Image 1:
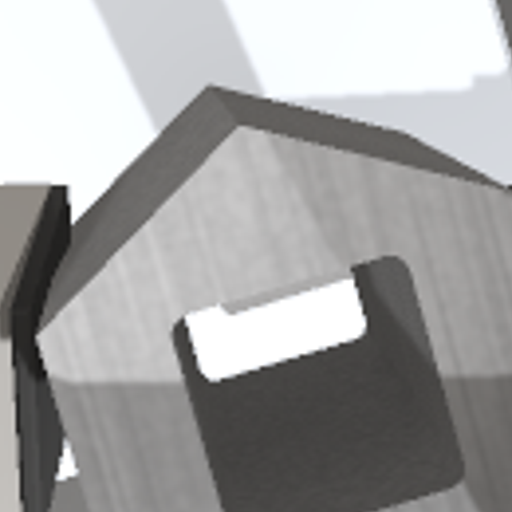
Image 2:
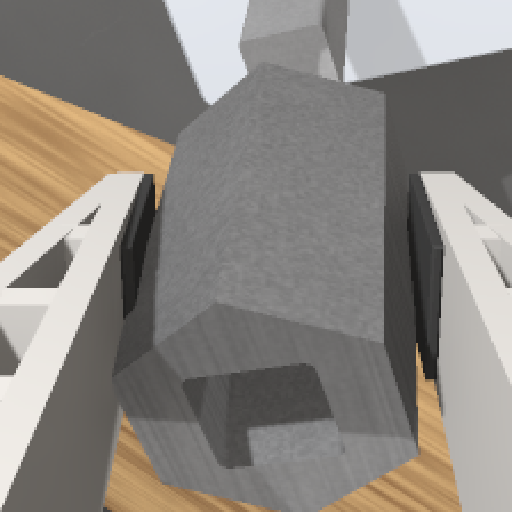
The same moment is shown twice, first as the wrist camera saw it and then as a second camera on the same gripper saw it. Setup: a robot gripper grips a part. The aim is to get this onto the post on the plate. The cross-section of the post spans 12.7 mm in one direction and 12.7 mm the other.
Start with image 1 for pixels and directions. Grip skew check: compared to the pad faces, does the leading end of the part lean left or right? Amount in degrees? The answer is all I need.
left, 5°

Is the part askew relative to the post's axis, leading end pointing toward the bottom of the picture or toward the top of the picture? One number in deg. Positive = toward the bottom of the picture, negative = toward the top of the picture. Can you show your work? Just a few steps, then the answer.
Leading end at (263, 277)
30 mm back along its center line: (299, 357)
If it were straight, that would be at (299, 357)
The difference has a component of 0.0 px toward the bottom of the picture
At about 16.56 px/mm, that's 0.0 / 16.56 = 0.0 mm
Its tail end leans asin(0.0 / 30) = 0° that way
Answer: 0

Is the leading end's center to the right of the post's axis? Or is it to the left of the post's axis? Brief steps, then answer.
Leading end at (263, 277), post at (272, 229)
Gap along the axis ≈ 23.6 mm
Pushed straight on, it lands at (244, 235)
Its miss has a component of 27.5 px left
Scale that way ≈ 11.22 px/mm
Offset = 27.5 / 11.22 = 2.5 mm
Answer: left

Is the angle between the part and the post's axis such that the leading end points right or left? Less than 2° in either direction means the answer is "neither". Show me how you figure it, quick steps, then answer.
Leading end at (263, 277)
30 mm back along its center line: (299, 357)
If it were straight, that would be at (299, 357)
The difference has a component of 0.0 px right
At about 16.72 px/mm, that's 0.0 / 16.72 = 0.0 mm
Its tail end leans asin(0.0 / 30) = 0° that way
Answer: neither

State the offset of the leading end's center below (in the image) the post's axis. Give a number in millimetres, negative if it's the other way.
0.6

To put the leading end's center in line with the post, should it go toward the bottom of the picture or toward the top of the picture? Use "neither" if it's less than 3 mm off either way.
neither
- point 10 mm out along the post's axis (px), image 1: (281, 244)
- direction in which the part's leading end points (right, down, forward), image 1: [-0.07, -0.08, 0.99]
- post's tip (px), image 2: (291, 70)
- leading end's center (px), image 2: (296, 161)
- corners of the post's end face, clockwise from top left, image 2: (236, 42), (321, 23), (344, 97), (262, 113)
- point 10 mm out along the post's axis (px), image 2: (285, 107)
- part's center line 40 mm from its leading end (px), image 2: (266, 402)
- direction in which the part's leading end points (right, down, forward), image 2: [0.10, -0.57, 0.81]
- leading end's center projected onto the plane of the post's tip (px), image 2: (307, 67)
